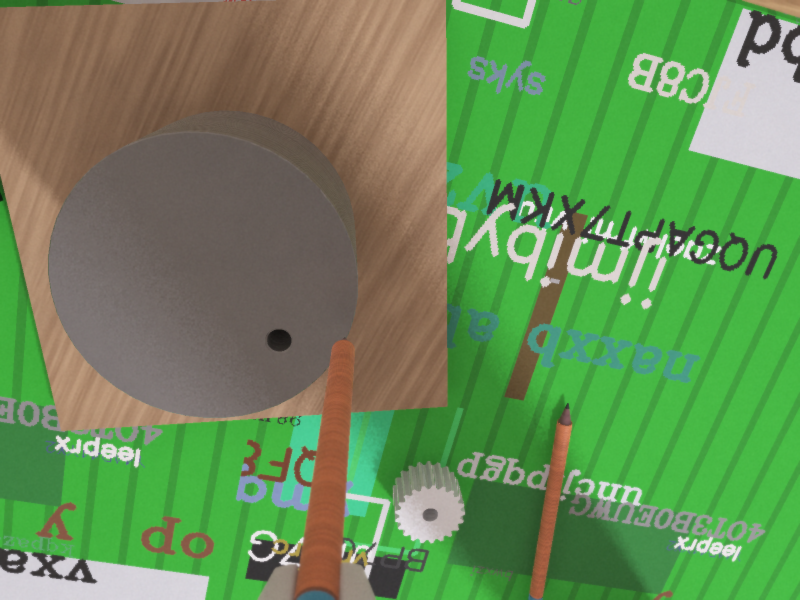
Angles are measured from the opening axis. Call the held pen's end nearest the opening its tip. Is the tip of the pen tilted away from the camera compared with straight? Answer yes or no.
yes
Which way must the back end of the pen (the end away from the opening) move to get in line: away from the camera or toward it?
Away from the camera
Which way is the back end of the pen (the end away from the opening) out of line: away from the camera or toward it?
Toward it
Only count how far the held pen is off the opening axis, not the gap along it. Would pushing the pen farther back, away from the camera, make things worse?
No
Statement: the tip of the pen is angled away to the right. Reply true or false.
true
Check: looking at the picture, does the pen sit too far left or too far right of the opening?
Too far right
